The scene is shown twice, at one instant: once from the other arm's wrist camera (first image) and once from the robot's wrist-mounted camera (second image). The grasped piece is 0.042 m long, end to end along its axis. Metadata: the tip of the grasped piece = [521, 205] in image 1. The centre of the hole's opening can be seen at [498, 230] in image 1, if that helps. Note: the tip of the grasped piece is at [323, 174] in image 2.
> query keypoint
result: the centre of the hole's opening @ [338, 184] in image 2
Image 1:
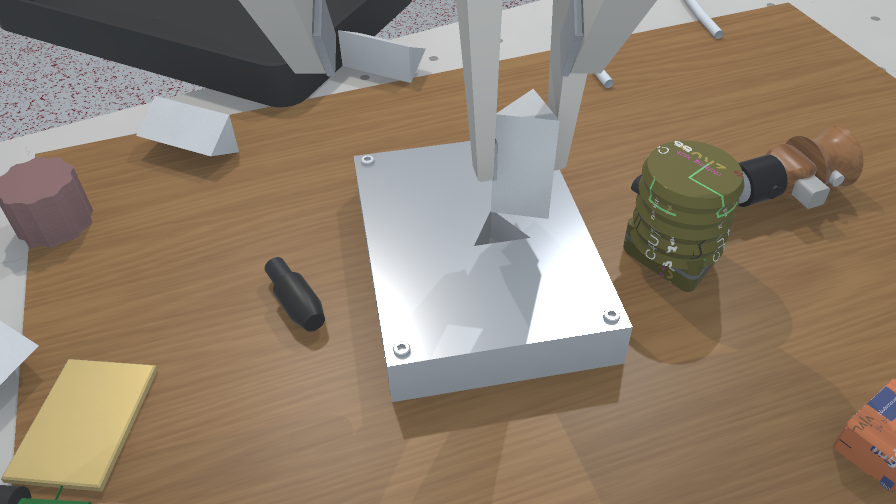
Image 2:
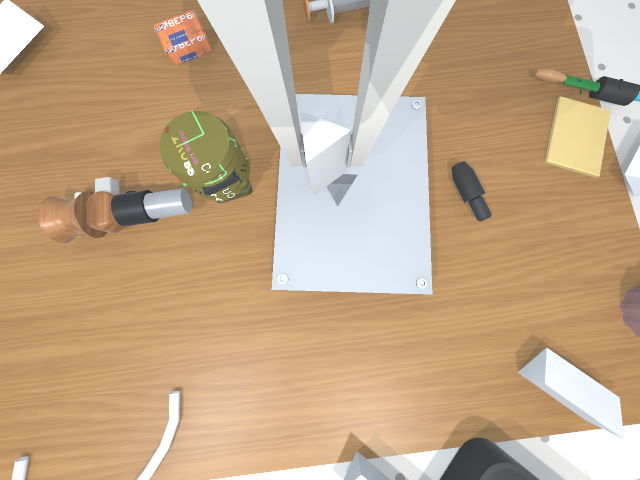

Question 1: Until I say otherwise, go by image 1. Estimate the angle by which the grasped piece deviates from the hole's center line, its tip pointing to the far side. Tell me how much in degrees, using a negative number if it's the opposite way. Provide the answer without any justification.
-1.9
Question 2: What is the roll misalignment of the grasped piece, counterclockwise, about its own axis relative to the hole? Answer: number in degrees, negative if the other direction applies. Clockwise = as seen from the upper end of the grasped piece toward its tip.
-21.3
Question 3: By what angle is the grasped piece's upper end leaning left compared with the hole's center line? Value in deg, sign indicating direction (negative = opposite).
-1.0
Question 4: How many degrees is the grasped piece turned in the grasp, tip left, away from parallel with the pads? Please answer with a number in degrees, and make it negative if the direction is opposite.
1.5
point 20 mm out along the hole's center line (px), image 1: [500, 190]
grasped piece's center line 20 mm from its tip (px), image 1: [524, 160]
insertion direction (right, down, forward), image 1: [0.02, 0.71, 0.70]
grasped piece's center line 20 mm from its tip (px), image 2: [321, 158]
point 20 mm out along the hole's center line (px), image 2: [339, 170]
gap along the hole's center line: 12.1 mm
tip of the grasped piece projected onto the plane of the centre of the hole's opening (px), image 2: [323, 183]
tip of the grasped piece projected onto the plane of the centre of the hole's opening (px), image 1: [519, 228]
